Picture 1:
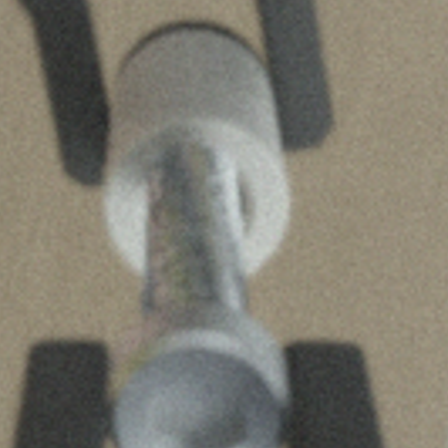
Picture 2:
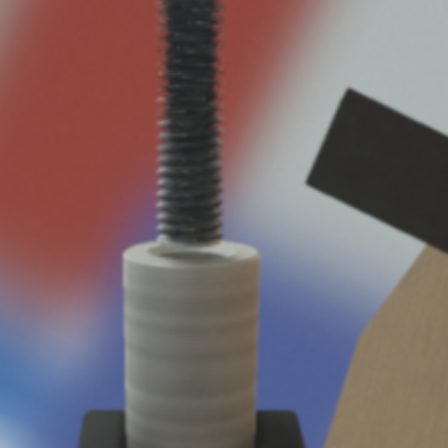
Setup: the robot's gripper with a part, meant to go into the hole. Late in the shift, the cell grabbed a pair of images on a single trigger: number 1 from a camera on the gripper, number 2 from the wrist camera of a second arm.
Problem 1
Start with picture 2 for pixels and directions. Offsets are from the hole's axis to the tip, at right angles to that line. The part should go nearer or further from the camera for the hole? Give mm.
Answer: Further, 3.4 mm.

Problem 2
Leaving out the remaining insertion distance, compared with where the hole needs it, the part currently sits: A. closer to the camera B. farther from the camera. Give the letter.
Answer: A

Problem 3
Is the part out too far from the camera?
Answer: No
